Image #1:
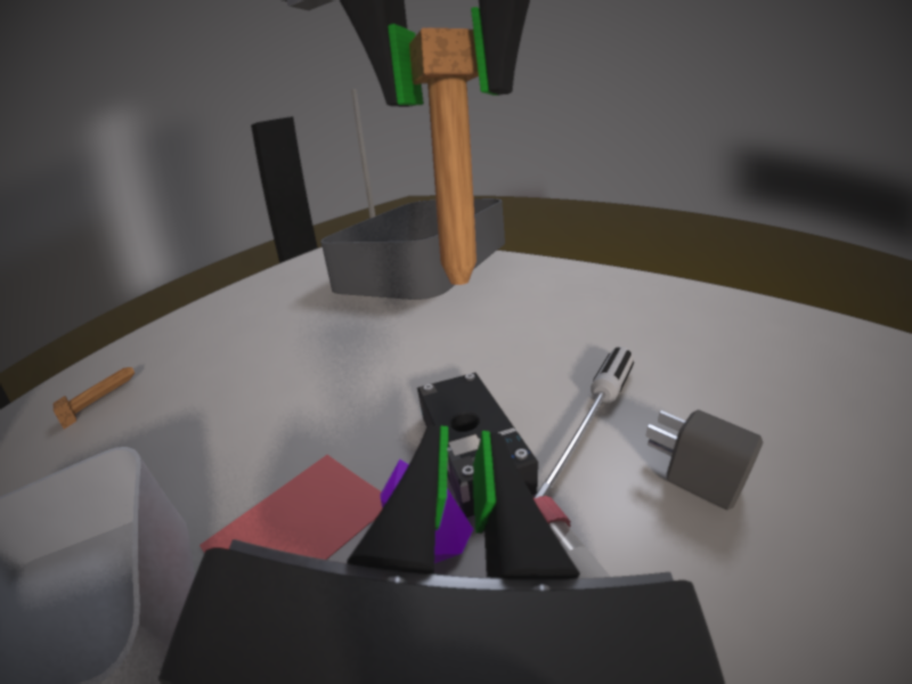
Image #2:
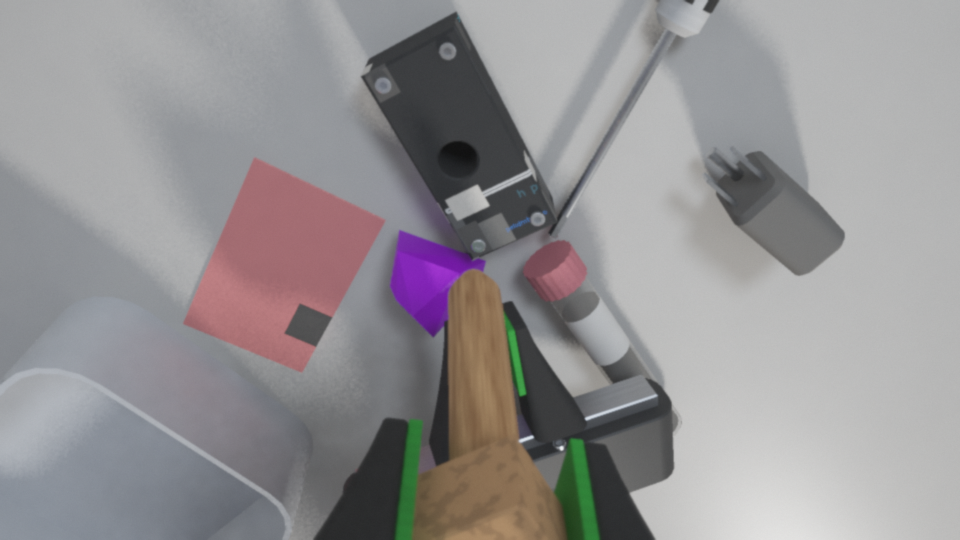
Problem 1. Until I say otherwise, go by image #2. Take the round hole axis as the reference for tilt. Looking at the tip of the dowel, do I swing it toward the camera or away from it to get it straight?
Toward
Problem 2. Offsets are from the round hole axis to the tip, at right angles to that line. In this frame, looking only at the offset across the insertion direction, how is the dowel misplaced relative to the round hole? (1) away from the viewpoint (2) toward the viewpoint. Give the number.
1
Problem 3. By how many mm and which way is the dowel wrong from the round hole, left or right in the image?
6.1 mm right
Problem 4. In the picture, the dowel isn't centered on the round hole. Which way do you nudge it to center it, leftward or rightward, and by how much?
Leftward, 6.1 mm
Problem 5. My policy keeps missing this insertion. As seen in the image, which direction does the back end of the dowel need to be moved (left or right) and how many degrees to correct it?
Left, 2 degrees
